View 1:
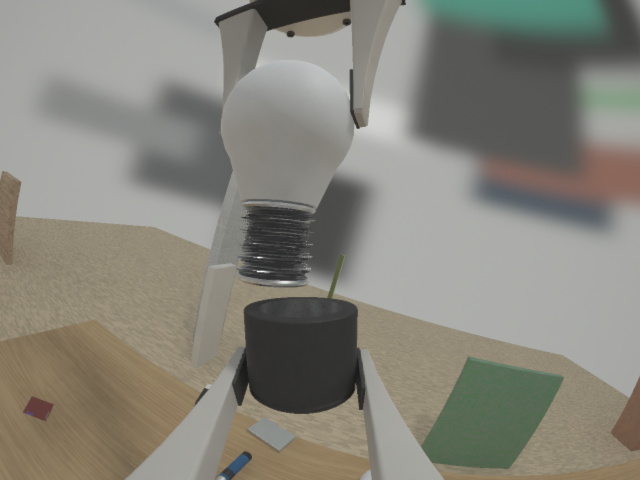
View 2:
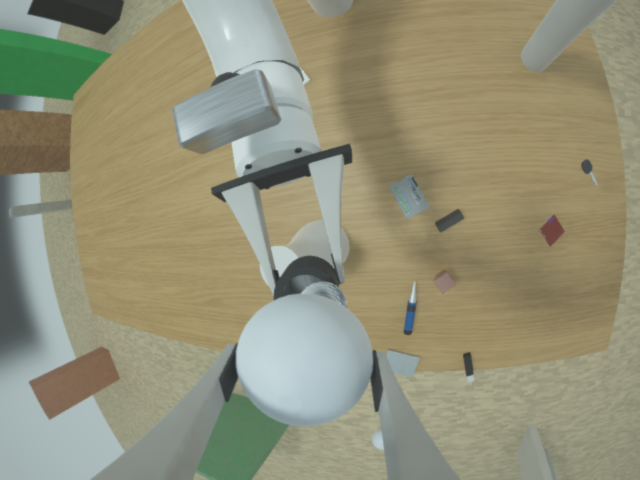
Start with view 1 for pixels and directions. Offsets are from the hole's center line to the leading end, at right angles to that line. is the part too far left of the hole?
yes
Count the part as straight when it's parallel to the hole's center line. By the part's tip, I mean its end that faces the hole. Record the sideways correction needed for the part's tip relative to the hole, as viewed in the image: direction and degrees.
Right, 5°
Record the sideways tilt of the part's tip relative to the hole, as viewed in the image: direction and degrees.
Left, 5°
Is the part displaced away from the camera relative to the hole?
Yes
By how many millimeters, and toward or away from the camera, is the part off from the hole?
4 mm away from the camera.
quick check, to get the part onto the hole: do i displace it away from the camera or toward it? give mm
toward the camera, 4 mm
